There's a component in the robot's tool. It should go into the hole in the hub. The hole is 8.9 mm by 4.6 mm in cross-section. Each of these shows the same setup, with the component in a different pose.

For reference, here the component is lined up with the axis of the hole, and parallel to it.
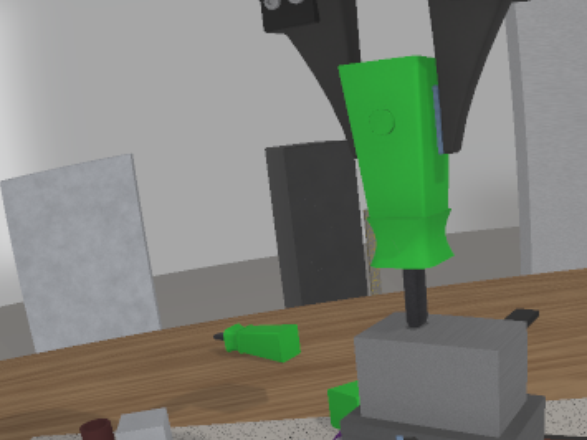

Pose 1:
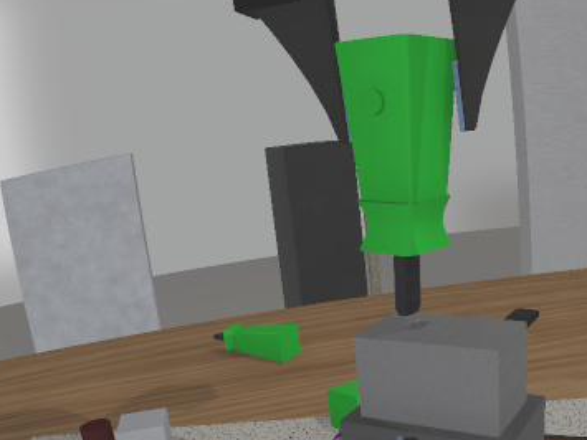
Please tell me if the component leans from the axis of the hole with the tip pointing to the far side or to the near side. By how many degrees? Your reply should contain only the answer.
1° to the far side
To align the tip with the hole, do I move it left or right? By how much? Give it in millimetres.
2 mm right
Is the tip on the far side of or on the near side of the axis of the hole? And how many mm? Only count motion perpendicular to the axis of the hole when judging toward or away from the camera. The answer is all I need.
6 mm to the near side
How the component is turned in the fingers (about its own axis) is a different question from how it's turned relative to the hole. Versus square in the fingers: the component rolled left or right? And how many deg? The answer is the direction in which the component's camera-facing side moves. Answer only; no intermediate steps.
29° left
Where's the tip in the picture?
x=408, y=312
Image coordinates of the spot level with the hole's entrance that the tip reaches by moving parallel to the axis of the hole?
x=409, y=331

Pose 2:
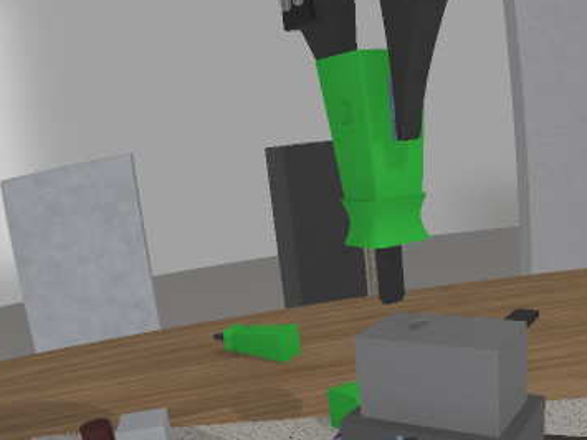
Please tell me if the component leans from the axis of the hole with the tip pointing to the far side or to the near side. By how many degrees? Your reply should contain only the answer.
0°
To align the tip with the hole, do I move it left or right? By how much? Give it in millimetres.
7 mm right
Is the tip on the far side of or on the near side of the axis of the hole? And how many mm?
12 mm to the far side
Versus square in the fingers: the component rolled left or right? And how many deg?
2° right
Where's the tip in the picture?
x=392, y=301
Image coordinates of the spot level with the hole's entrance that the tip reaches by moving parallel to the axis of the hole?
x=393, y=314

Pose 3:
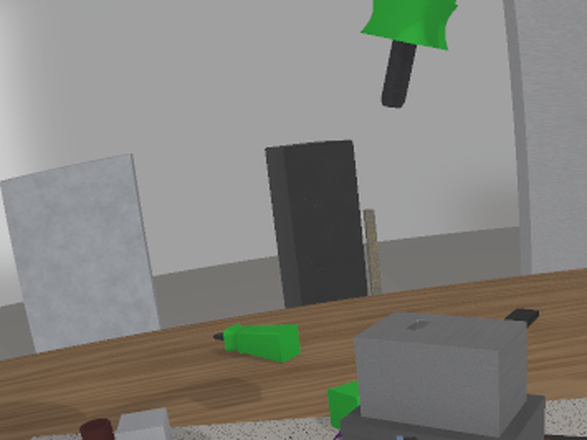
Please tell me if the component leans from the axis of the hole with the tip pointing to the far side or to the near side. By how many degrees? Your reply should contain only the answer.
9° to the far side
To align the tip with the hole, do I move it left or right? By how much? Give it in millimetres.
2 mm right
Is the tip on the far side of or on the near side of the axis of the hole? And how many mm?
5 mm to the far side
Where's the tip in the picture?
x=391, y=106
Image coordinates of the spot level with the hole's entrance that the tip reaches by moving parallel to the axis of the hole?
x=409, y=319

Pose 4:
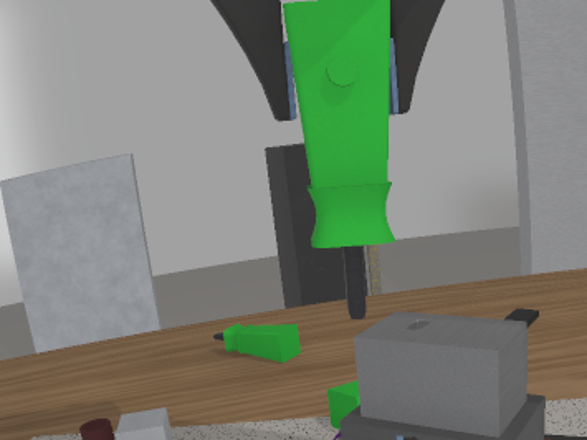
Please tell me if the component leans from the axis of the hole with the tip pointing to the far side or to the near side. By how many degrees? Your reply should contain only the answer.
2° to the near side
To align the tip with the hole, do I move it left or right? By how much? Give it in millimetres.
15 mm right
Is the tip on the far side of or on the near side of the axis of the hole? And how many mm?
27 mm to the near side
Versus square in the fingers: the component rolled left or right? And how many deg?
10° left
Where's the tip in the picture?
x=357, y=315
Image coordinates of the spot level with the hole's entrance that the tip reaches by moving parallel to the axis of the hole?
x=361, y=361

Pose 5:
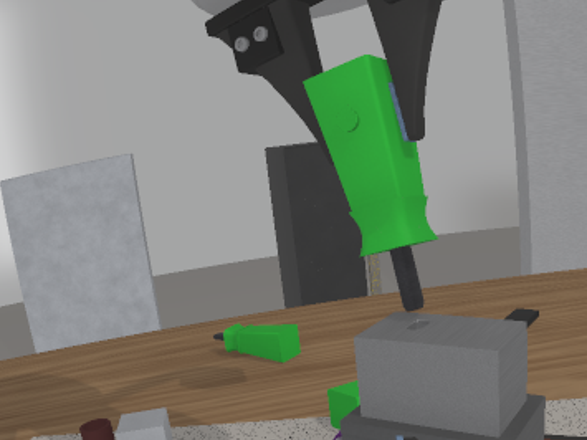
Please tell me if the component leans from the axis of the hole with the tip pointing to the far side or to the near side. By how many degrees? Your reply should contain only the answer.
12° to the near side
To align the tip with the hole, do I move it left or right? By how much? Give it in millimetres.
0 mm
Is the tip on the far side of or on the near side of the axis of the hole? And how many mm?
7 mm to the far side
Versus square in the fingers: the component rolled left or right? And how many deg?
0°
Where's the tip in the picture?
x=415, y=309
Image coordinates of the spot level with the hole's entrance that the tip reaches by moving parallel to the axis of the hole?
x=415, y=317

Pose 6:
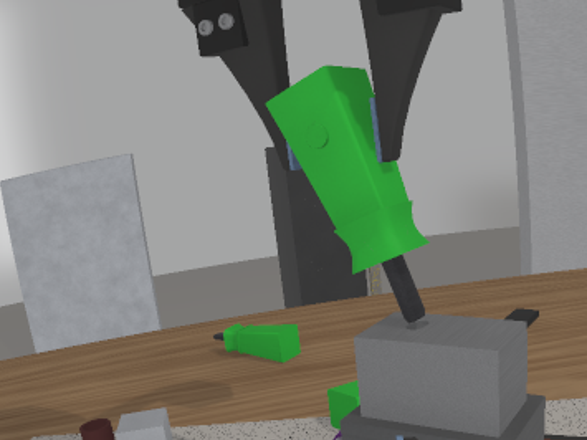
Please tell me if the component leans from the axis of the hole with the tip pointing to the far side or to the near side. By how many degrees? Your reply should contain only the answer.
10° to the near side
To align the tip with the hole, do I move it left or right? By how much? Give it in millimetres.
0 mm
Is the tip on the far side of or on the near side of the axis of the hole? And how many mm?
0 mm
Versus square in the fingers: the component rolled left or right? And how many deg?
0°
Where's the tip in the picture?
x=416, y=319
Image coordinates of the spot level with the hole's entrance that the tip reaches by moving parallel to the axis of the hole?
x=417, y=324

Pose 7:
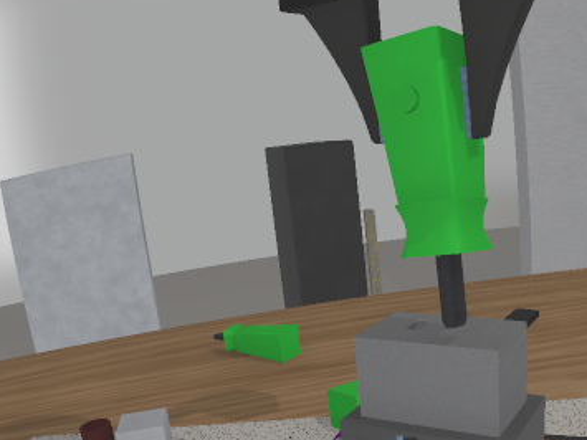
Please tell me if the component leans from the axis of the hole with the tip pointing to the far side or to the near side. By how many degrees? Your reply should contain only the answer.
10° to the near side
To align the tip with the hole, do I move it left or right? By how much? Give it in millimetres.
10 mm left
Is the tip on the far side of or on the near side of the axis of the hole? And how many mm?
18 mm to the near side
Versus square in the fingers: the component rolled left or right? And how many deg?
5° left
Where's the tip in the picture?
x=455, y=326
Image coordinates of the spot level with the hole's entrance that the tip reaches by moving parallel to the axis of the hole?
x=456, y=343
